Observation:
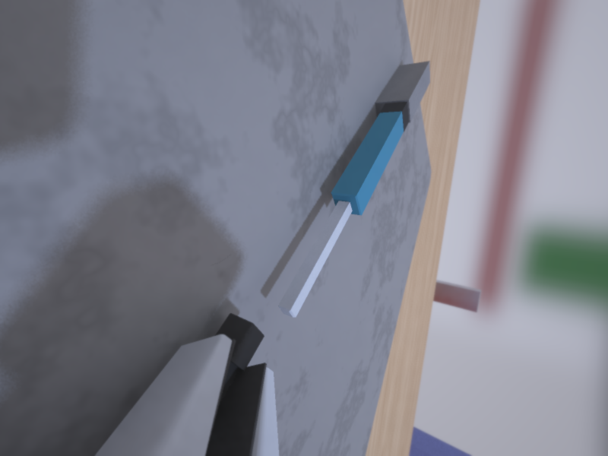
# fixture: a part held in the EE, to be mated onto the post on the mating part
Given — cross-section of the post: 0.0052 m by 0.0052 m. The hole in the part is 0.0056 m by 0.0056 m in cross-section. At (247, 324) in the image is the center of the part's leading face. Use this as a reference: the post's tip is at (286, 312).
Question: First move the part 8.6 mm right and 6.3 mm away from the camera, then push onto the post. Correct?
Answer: Not yet. Turn the part 3 degrees counterclockwise, as seen from its tail end. Then make that move, and push it straight on.
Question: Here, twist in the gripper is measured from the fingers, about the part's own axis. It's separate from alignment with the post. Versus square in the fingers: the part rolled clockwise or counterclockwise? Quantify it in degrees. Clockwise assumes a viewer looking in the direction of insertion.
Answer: clockwise, 17 degrees
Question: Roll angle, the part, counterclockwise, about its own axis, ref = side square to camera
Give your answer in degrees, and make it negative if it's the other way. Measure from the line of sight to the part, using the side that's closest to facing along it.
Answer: +35
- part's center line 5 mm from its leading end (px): (238, 339)
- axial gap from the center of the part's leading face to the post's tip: 10.5 mm
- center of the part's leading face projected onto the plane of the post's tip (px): (266, 294)
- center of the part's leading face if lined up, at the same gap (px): (270, 342)
